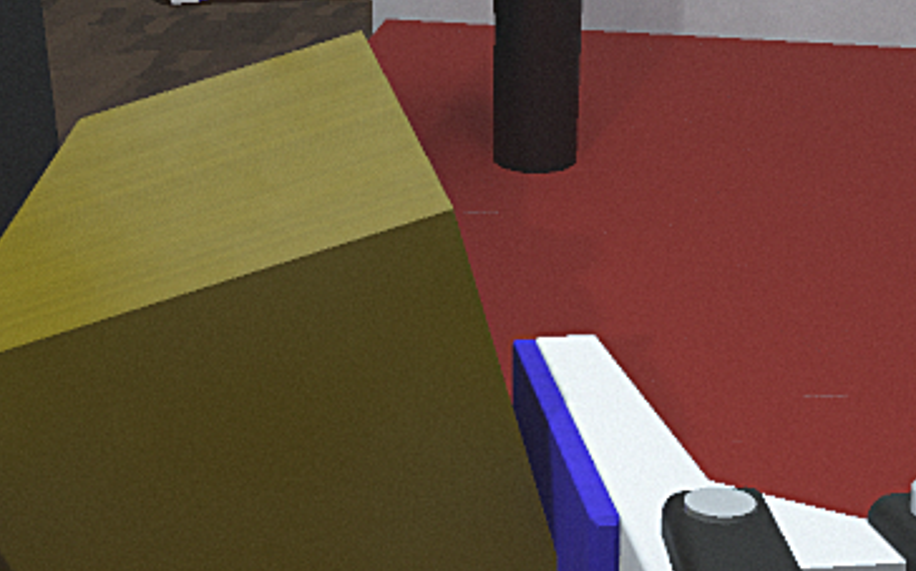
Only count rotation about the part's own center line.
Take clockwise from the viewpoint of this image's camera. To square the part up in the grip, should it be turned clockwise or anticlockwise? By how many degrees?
16° clockwise
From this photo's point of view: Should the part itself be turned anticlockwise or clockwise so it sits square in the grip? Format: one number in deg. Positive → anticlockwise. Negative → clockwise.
-16
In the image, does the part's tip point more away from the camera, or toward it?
away
